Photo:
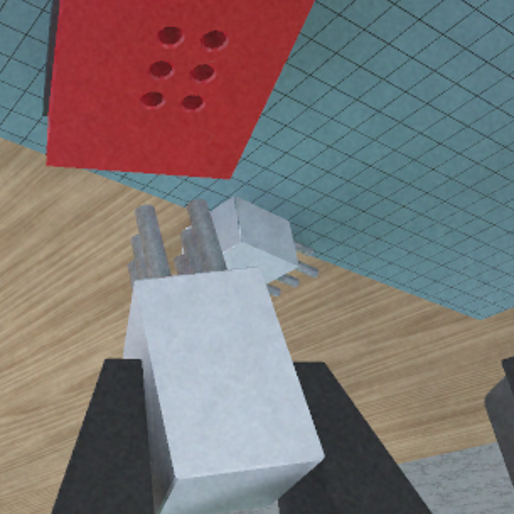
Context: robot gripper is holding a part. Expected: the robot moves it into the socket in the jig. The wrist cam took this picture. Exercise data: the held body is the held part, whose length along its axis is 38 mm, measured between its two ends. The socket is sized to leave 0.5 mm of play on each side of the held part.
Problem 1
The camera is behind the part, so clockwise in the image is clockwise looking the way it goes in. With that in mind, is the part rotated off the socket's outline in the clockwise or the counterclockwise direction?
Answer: It's rotated off in the counterclockwise direction.
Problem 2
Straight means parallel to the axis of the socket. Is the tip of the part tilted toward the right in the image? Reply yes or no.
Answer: no
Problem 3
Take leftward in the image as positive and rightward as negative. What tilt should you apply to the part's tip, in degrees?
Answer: -8°
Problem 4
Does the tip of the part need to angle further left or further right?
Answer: Further right
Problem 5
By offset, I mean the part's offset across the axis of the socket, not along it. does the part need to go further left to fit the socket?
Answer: no
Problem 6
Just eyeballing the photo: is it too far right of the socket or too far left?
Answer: It's too far left.
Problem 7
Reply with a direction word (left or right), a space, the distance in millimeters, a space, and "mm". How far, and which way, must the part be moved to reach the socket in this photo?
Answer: right 5.9 mm
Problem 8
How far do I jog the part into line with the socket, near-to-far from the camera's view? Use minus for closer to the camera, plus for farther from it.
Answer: -2.6 mm
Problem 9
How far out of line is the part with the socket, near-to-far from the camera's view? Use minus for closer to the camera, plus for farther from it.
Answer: +2.6 mm
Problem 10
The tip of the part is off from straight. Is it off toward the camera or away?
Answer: toward
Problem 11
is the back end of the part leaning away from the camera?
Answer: yes
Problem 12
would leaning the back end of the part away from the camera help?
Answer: no
